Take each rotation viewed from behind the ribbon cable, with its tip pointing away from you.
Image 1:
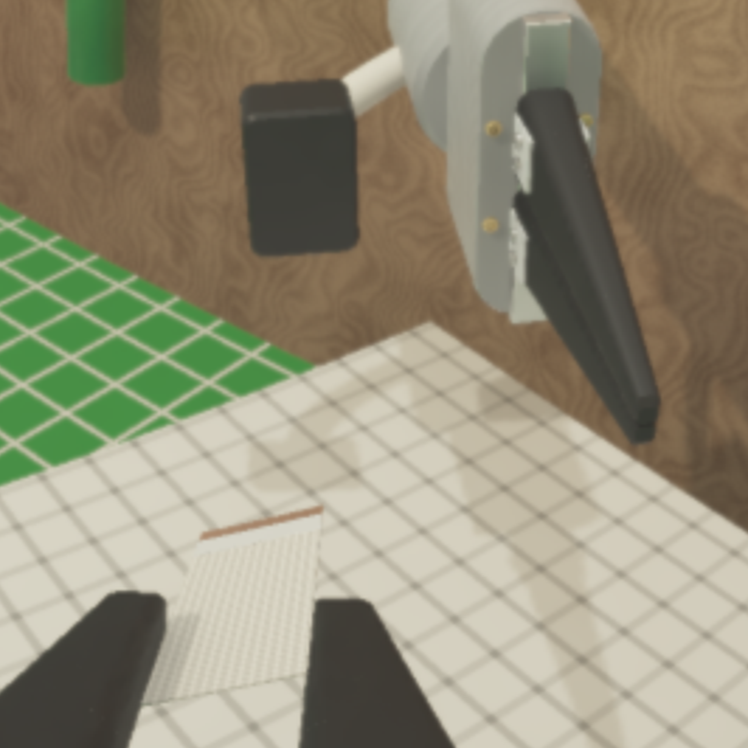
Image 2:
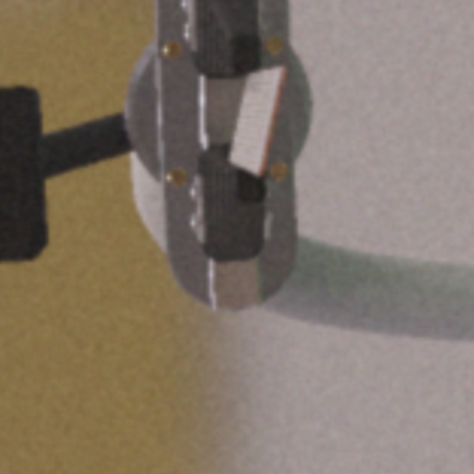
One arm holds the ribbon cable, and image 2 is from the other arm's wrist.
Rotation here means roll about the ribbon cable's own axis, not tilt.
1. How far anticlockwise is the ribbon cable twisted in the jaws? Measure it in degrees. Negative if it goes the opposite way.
15
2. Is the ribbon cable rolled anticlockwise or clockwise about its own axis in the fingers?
Anticlockwise
